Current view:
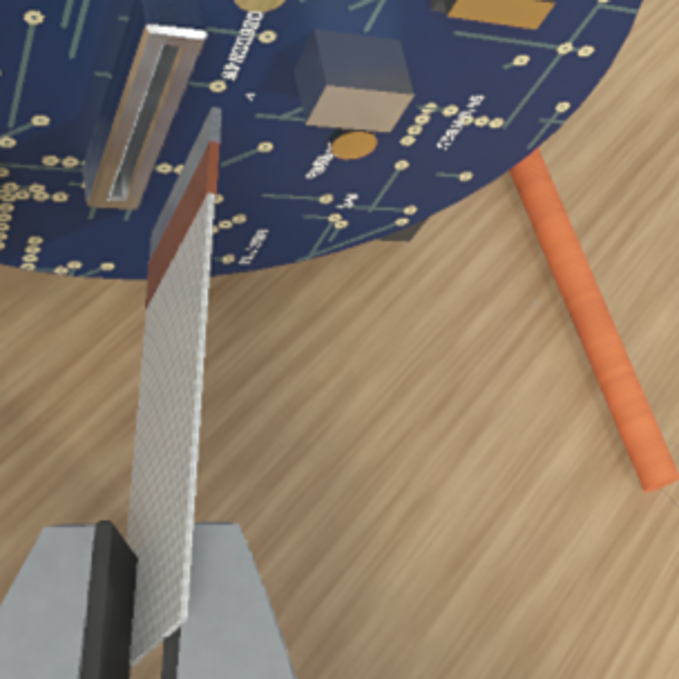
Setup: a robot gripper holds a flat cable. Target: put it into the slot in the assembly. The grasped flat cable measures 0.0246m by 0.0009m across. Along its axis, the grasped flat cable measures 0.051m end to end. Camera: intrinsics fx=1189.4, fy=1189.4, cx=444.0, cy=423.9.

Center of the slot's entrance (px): [142, 130]
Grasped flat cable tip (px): [183, 175]
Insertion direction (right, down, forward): [-0.22, -0.92, 0.33]
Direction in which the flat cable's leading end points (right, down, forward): [-0.02, -0.92, 0.40]
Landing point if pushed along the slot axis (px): [182, 169]
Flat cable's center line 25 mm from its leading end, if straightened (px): [220, 389]
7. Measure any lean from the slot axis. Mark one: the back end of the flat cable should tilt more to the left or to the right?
right
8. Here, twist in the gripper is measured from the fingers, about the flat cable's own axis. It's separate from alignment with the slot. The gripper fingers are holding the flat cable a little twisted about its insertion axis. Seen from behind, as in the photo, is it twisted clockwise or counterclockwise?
Clockwise
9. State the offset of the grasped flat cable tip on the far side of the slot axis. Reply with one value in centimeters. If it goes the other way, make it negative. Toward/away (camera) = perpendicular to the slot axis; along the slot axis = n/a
0.76
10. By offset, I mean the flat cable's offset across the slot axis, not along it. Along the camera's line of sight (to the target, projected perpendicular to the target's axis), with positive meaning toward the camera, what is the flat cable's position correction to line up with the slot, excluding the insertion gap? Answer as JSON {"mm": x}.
{"mm": 7.6}
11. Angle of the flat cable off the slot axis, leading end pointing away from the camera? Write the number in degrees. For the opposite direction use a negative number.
2.1
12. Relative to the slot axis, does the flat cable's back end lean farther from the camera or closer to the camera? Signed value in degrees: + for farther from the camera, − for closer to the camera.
-2.1
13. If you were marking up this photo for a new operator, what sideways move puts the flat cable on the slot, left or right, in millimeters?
Left, 3.4 mm
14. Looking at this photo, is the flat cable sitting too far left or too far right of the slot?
It's sitting too far right.
